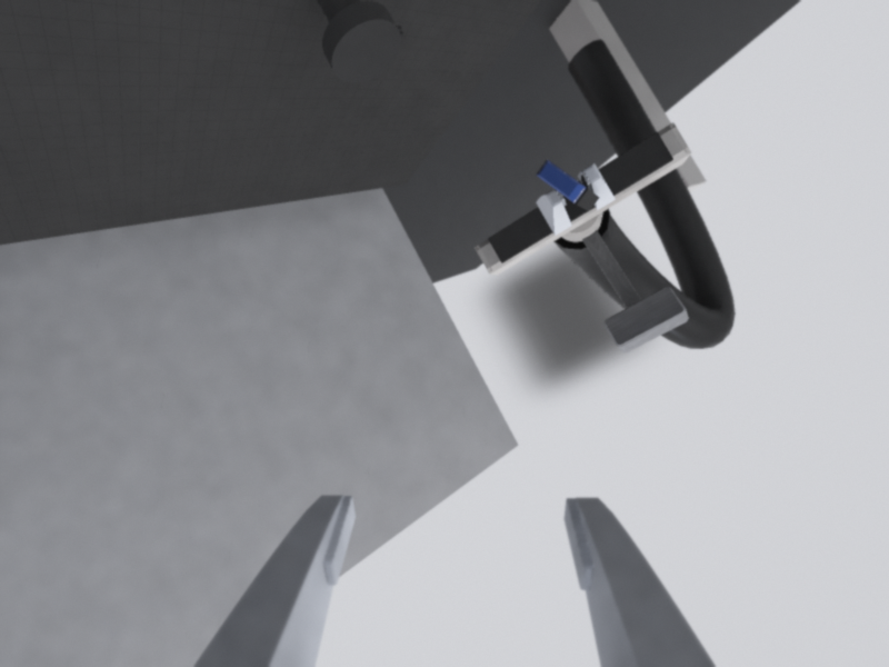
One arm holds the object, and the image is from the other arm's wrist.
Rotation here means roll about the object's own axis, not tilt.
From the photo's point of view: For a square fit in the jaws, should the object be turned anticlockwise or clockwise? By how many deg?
clockwise, 22°
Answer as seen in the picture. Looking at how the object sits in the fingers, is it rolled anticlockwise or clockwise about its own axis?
anticlockwise
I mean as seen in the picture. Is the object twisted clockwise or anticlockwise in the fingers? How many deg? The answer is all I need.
anticlockwise, 22°
